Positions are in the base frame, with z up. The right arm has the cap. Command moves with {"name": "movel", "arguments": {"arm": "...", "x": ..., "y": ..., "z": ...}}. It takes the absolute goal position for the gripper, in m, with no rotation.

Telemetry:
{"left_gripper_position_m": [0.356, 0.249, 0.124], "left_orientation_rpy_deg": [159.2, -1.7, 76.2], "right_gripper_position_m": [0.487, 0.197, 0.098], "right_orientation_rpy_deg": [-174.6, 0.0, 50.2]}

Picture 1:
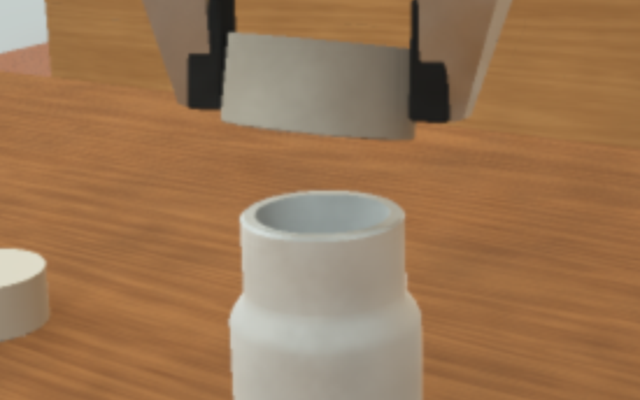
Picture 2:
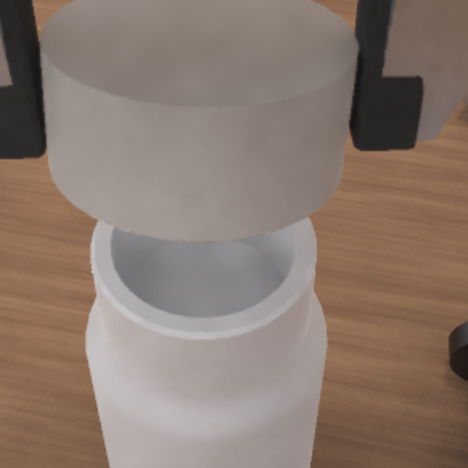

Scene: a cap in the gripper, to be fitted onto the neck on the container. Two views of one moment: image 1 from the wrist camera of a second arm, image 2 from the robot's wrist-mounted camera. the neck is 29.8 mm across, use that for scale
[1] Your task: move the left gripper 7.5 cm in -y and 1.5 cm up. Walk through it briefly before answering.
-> Now at [0.356, 0.249, 0.124]
Move by [0.000, -0.075, 0.015]
x: 0.356 + 0.000 = 0.356
y: 0.249 - 0.075 = 0.174
z: 0.124 + 0.015 = 0.139
=> {"name": "movel", "arguments": {"arm": "left", "x": 0.356, "y": 0.174, "z": 0.139}}
